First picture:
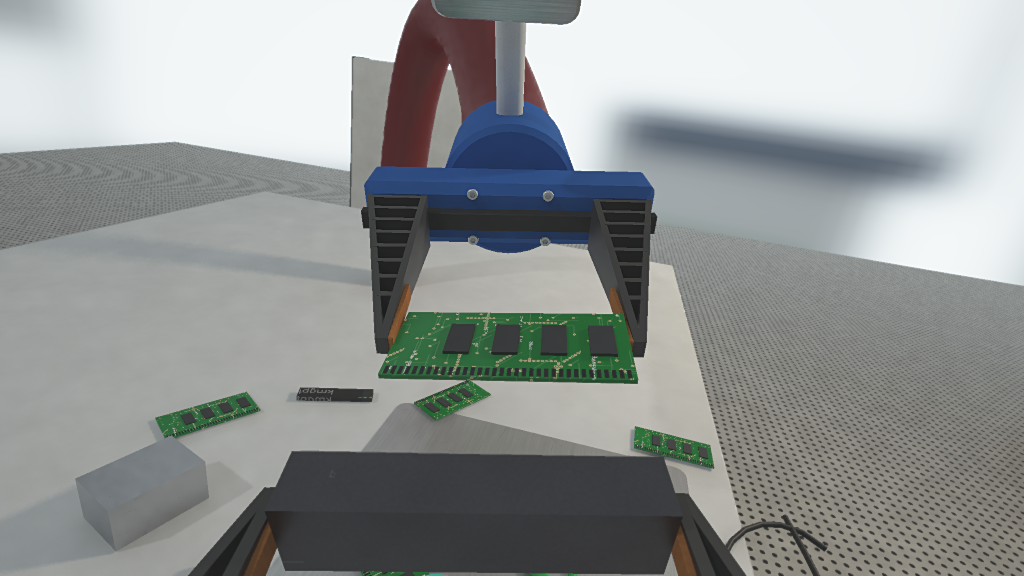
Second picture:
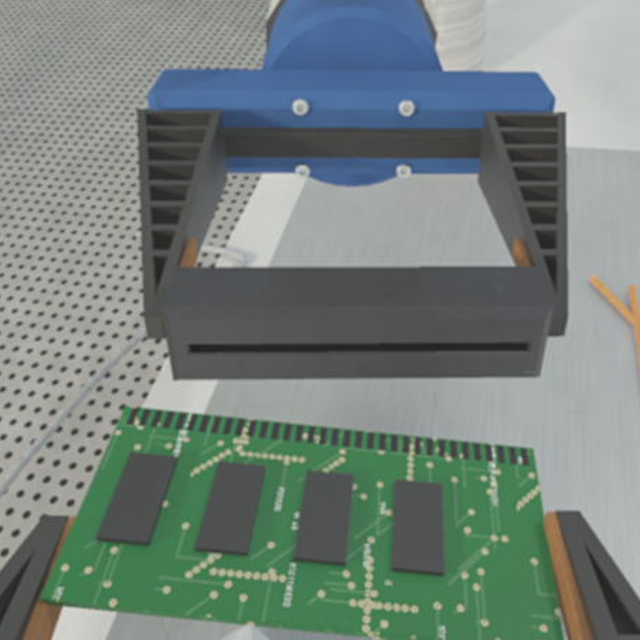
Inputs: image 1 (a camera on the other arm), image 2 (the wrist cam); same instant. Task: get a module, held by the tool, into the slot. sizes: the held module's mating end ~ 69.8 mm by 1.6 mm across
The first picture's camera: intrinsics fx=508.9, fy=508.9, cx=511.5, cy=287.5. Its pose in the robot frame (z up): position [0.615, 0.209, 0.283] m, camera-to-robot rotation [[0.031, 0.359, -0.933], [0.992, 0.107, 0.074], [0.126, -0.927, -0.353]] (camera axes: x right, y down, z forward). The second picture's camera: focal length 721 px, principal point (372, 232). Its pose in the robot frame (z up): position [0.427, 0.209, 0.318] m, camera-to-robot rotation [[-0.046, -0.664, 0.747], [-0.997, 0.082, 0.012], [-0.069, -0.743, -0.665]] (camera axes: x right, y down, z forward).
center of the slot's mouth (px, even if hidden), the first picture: (477, 477)
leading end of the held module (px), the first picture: (505, 379)
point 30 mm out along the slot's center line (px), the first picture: (483, 387)
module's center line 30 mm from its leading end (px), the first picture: (513, 320)
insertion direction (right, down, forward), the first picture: [0.01, 0.52, -0.86]
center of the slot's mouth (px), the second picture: (360, 349)
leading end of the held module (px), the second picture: (329, 429)
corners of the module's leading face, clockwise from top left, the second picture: (133, 405), (525, 446), (523, 452), (134, 412)
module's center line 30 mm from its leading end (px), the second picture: (306, 602)
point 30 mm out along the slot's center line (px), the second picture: (364, 464)
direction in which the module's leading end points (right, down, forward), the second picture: [0.05, -0.56, 0.82]
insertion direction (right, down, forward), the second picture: [-0.03, -0.52, 0.85]
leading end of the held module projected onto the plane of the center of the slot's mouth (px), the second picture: (331, 328)
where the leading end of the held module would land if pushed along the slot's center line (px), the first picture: (504, 461)
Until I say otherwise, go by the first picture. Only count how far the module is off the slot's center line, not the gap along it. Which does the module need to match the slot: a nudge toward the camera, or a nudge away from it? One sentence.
It needs a nudge away from the camera.
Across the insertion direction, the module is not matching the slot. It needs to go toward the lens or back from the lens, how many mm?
Back from the lens, 5.6 mm.
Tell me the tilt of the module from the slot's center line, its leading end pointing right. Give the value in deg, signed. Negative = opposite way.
-5
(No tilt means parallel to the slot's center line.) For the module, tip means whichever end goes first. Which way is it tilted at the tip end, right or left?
left
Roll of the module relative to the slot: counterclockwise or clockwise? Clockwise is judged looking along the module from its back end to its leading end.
clockwise
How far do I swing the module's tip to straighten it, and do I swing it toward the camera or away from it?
3°, away from the camera
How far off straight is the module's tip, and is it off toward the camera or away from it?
3°, toward the camera
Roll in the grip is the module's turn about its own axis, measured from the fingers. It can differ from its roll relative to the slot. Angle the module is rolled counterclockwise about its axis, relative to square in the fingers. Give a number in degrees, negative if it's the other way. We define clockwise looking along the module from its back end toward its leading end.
-3
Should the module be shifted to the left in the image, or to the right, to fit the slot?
It should be shifted to the left.
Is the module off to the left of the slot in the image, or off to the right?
It's off to the right.
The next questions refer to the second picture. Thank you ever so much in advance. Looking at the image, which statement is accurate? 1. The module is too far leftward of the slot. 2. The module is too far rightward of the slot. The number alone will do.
1
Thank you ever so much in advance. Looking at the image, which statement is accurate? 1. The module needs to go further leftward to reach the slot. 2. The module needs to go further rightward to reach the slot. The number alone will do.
2
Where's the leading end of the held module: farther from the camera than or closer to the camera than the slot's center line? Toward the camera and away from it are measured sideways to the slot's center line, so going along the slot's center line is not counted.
closer
